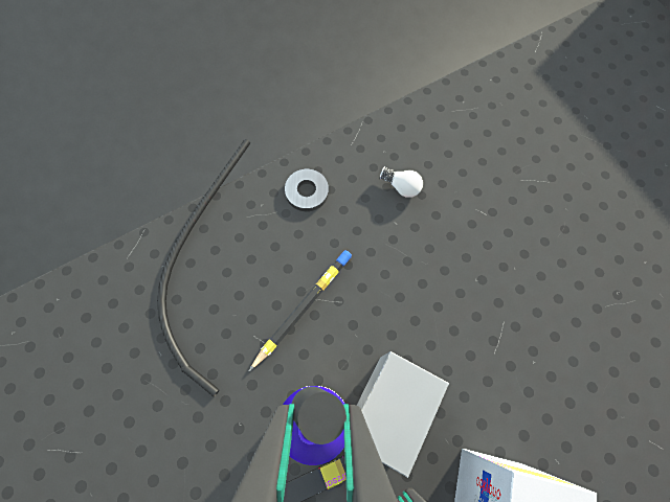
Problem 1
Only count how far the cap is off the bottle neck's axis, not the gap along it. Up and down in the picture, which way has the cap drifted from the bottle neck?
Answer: Up

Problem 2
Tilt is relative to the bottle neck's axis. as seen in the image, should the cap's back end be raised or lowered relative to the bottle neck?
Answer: it should be raised.

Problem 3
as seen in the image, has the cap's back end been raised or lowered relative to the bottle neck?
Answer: it's been lowered.

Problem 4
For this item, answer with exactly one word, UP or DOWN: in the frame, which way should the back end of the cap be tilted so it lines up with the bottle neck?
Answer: UP

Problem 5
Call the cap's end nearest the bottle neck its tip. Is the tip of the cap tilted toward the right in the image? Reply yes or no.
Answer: no

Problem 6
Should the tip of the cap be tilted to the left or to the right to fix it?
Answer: The tip should be tilted to the right.

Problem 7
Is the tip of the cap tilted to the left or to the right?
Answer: The tip is tilted to the left.
